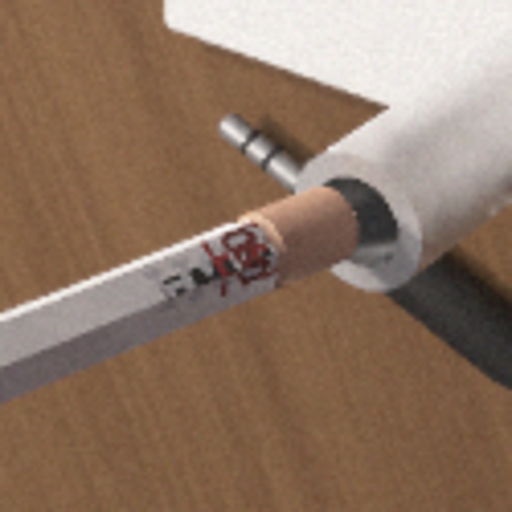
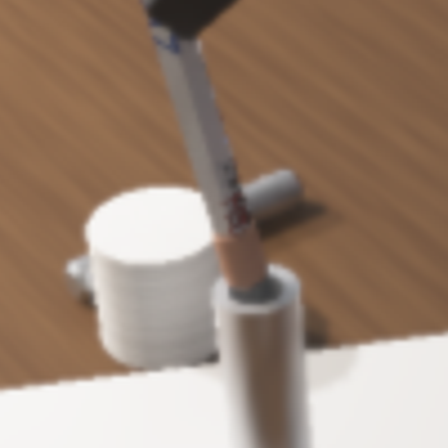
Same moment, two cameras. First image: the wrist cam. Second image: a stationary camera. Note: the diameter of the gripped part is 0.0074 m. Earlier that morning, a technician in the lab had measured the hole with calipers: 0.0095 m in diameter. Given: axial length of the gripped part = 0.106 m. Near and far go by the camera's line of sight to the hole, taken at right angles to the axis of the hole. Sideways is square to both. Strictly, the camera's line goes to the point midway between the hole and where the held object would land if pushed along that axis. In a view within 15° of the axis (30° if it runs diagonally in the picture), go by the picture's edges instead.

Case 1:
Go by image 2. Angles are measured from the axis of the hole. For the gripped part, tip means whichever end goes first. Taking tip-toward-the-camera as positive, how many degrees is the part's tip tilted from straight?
4 degrees
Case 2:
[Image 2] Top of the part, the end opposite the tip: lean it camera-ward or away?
Camera-ward
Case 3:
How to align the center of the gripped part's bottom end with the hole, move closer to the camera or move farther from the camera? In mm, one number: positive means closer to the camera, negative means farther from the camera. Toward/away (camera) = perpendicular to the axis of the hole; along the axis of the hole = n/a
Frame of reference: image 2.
0.5
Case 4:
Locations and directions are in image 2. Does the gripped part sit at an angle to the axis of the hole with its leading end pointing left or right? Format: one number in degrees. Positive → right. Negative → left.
10
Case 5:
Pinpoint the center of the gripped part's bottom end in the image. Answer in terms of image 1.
(337, 221)
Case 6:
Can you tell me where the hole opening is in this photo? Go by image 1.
(356, 222)
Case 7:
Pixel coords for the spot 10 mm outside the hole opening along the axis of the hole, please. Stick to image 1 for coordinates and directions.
(290, 269)
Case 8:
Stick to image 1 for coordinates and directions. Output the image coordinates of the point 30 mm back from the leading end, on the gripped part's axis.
(83, 324)
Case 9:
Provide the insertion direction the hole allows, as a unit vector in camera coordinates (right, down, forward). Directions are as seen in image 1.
[0.69, -0.48, 0.55]
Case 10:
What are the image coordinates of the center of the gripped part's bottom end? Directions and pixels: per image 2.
(248, 279)
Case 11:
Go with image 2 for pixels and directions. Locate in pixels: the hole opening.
(256, 289)
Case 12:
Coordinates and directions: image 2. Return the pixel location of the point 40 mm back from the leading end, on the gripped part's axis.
(184, 68)
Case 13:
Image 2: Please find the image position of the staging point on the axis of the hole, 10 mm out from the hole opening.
(250, 238)
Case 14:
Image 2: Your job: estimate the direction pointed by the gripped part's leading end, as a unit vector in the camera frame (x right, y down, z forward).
[0.23, 0.83, 0.52]
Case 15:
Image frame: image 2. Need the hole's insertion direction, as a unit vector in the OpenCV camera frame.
[0.05, 0.81, 0.58]
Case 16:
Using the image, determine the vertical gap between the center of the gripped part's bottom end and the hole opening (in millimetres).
1.6 mm
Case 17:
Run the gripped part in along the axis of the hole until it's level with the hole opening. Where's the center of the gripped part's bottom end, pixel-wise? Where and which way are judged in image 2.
(249, 288)
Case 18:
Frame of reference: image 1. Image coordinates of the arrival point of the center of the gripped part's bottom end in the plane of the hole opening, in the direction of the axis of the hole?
(347, 213)
